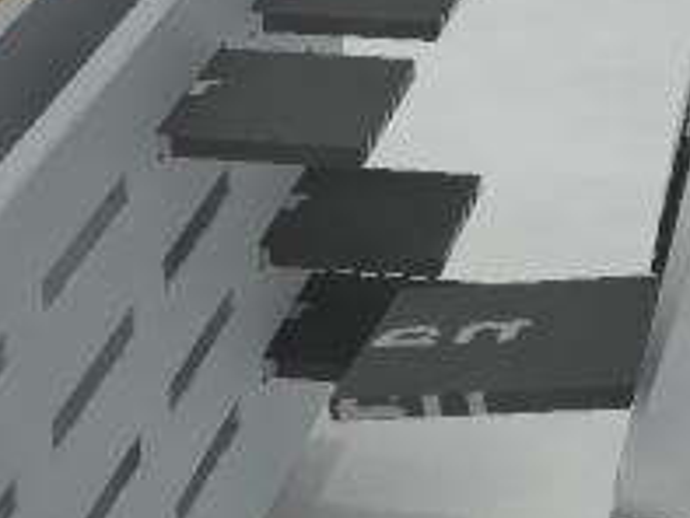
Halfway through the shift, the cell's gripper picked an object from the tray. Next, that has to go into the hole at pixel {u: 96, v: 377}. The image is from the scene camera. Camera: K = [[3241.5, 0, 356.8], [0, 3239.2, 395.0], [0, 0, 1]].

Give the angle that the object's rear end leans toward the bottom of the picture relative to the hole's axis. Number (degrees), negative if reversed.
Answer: -7
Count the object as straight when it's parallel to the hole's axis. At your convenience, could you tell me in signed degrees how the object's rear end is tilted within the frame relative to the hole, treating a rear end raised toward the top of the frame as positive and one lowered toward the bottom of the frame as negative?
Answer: +7°
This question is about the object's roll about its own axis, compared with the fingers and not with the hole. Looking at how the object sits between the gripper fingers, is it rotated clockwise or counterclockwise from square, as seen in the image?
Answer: Clockwise
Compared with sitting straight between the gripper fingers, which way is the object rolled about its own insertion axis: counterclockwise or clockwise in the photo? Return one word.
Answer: clockwise
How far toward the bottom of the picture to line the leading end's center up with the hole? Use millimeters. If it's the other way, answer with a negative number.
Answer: 4
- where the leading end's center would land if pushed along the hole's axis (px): (118, 334)
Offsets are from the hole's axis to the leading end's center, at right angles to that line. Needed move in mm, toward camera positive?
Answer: 6 mm
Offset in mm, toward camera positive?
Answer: -6 mm
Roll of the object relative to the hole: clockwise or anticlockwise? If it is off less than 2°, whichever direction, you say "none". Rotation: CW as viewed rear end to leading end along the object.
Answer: none
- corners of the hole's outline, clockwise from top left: (134, 304), (136, 335), (55, 456), (52, 424)
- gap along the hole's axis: 23 mm
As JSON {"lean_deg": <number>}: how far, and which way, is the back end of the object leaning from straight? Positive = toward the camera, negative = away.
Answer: {"lean_deg": 7}
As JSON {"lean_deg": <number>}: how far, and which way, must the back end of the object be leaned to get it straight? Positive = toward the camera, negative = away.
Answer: {"lean_deg": -7}
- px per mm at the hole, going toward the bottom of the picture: 11.4
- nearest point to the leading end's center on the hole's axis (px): (348, 397)
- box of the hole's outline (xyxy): [52, 304, 136, 456]
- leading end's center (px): (366, 353)
